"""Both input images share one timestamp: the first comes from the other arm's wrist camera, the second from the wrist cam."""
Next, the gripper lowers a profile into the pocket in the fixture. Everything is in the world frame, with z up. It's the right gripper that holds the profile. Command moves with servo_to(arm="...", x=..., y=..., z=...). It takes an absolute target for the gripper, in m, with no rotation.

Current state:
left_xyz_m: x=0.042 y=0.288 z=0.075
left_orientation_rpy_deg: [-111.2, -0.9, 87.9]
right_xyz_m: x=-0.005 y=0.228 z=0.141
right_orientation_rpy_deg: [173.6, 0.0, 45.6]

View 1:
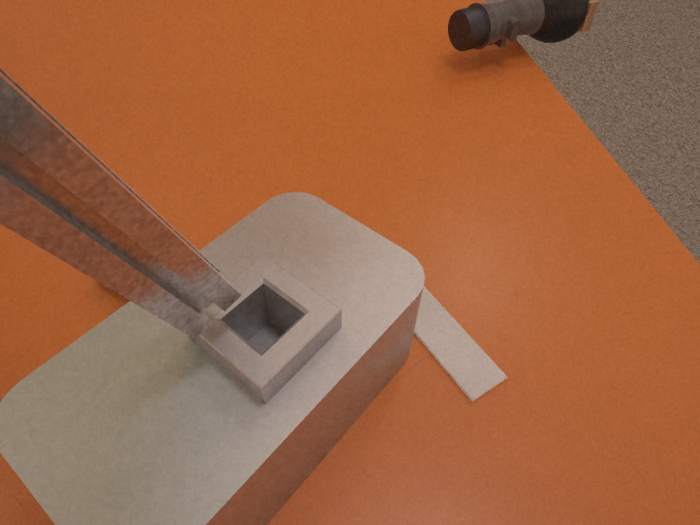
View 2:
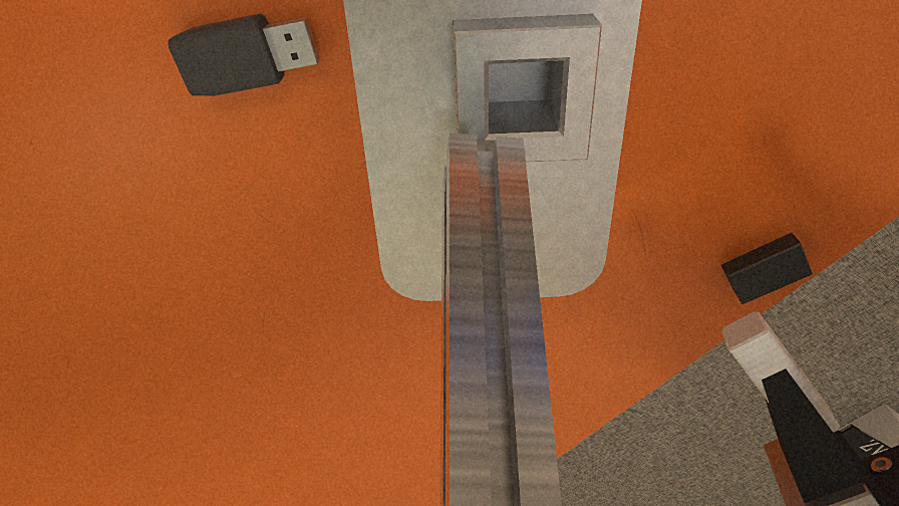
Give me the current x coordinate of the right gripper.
-0.005 m
